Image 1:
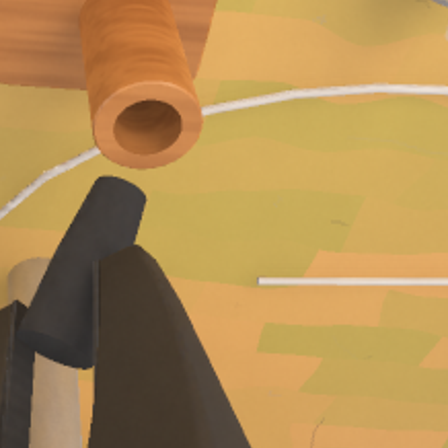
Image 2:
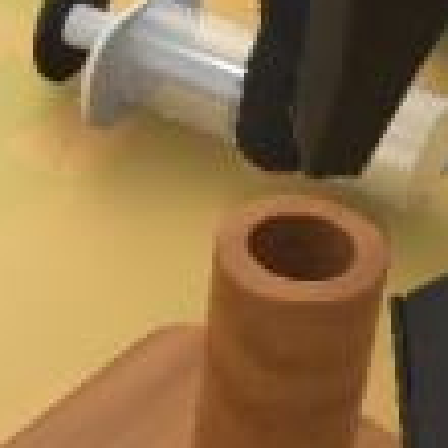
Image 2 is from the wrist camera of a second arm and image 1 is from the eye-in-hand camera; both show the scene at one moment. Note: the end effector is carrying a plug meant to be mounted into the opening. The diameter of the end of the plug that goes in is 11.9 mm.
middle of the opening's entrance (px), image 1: [147, 128]
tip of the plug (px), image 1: [120, 191]
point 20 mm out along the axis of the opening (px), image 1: [162, 200]
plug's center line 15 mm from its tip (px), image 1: [88, 269]
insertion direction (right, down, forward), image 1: [-0.01, -0.64, 0.77]
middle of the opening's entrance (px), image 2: [301, 246]
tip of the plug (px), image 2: [278, 134]
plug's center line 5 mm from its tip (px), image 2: [287, 116]
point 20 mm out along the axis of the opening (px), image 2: [322, 103]
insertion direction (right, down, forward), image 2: [-0.03, 0.79, 0.61]
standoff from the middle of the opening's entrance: 19.2 mm
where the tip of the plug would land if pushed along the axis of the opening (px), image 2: [260, 272]
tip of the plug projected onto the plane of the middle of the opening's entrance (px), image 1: [110, 122]

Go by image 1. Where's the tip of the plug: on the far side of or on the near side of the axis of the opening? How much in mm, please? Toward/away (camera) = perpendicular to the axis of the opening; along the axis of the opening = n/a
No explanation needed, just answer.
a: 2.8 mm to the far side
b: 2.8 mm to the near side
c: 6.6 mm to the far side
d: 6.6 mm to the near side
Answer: b

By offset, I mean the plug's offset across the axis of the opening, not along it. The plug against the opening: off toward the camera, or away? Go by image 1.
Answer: toward the camera

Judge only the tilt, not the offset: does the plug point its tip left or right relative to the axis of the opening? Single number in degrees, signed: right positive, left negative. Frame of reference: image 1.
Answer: +28

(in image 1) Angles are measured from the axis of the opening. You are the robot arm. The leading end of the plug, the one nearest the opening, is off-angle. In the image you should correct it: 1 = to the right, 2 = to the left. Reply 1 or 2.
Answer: 2

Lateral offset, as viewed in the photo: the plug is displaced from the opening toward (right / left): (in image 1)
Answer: Left

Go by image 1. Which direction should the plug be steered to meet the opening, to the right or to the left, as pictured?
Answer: It should be steered to the right.

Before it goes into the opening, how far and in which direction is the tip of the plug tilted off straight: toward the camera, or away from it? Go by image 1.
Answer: 17° toward the camera

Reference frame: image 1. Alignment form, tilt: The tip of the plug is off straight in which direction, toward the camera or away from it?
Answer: The tip is off straight by 17° toward the camera.

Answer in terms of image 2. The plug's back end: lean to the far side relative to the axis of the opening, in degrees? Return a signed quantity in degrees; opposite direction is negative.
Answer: -32

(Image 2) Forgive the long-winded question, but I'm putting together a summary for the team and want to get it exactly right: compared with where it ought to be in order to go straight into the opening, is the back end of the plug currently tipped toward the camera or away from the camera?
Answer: Toward

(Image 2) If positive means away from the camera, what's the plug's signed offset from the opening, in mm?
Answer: -5.8 mm

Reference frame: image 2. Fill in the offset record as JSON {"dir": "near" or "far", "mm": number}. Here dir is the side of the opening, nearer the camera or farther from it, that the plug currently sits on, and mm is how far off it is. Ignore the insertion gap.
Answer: {"dir": "near", "mm": 5.8}

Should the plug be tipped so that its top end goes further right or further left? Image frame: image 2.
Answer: left

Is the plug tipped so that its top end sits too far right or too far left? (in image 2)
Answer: right
